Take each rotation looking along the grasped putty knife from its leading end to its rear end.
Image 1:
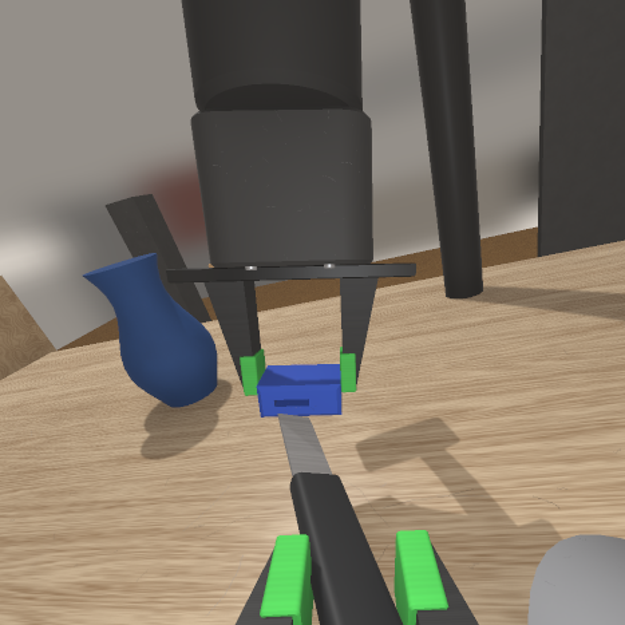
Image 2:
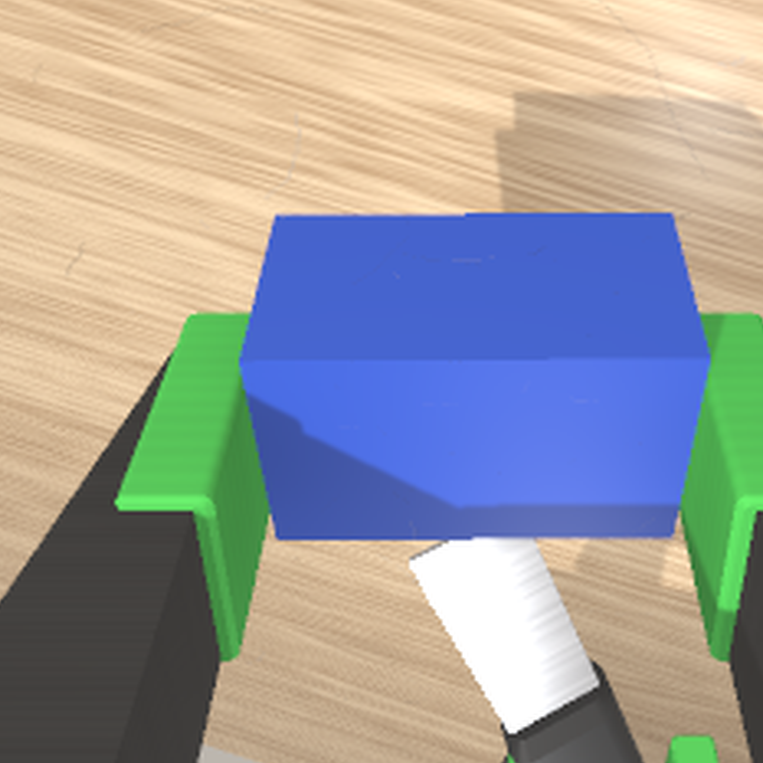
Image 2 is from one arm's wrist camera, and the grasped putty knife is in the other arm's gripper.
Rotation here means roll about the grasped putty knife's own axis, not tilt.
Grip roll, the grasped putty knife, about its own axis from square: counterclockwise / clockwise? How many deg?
Counterclockwise, 18°
